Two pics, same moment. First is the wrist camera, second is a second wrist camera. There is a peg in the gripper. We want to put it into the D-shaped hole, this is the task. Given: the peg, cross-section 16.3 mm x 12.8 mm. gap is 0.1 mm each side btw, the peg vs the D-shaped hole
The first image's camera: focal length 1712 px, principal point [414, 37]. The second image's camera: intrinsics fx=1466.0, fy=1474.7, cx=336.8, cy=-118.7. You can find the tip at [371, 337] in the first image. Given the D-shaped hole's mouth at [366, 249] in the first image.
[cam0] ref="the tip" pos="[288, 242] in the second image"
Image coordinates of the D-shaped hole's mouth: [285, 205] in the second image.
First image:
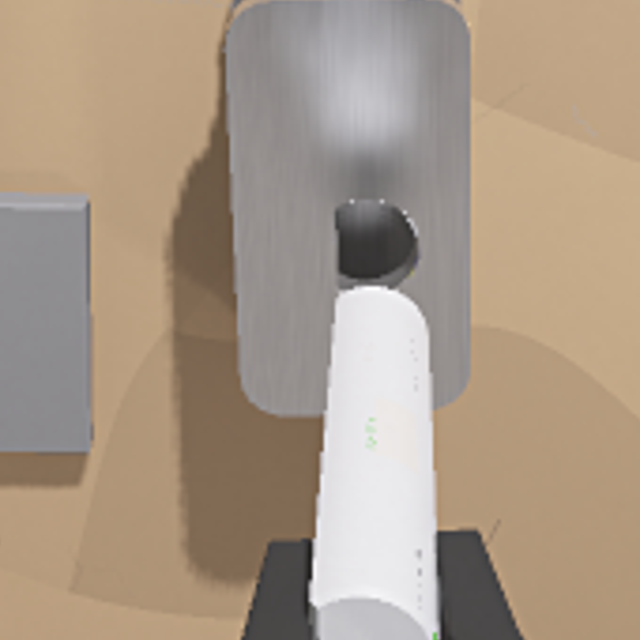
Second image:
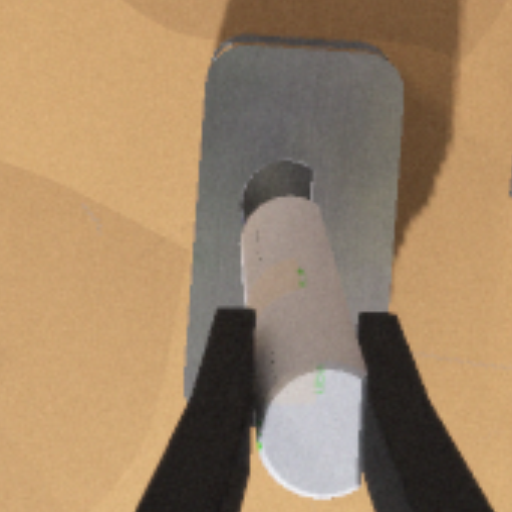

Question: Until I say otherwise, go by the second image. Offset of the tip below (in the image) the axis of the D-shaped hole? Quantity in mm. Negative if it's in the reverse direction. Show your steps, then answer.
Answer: Tip at [288, 242], D-shaped hole at [285, 205]
Gap along the axis ≈ 29.5 mm
Pushed straight in, it lands at [285, 205]
Its miss has a component of 0.0 px down in the image
Scale that way ≈ 5.36 px/mm
Offset = 0.0 / 5.36 = 0.0 mm
Final answer: 0.0
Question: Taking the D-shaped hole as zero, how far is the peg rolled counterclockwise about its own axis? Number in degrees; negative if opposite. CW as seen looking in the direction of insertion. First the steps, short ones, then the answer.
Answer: Across its tip, its midline runs from [255, 242] to [321, 243]
Matched to the D-shaped hole, that would run from [255, 241] to [321, 244]
So it's rolled about 1° counterclockwise
Final answer: 1
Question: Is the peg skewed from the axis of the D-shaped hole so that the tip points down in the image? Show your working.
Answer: Tip at [288, 242]
50 mm back along its center line: [310, 352]
If it were straight, that would be at [295, 332]
The difference has a component of 19.8 px down in the image
At about 7.54 px/mm, that's 19.8 / 7.54 = 2.6 mm
Its tail end leans asin(2.6 / 50) = 3° that way, so its tip points up in the image
Final answer: No
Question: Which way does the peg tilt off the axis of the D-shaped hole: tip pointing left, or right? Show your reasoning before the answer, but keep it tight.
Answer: Tip at [288, 242]
50 mm back along its center line: [310, 352]
If it were straight, that would be at [295, 332]
The difference has a component of 14.2 px right
At about 7.48 px/mm, that's 14.2 / 7.48 = 1.9 mm
Its tail end leans asin(1.9 / 50) = 2° that way, so its tip points left
Final answer: Left
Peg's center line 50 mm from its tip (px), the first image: [364, 524]
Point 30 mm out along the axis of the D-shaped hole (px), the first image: [371, 339]
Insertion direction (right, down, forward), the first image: [-0.05, -0.30, 0.95]
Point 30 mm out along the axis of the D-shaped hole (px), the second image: [288, 243]
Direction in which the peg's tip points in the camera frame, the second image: [-0.09, -0.05, 0.99]
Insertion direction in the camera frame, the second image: [-0.05, 0.01, 1.00]
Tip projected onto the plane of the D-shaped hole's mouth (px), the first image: [366, 249]
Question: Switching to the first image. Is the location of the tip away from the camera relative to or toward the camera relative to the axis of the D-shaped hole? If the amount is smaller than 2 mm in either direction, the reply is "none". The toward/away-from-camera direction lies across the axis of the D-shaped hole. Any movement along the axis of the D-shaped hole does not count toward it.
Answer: none
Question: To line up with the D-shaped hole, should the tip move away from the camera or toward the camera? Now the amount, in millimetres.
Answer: 0.0 mm
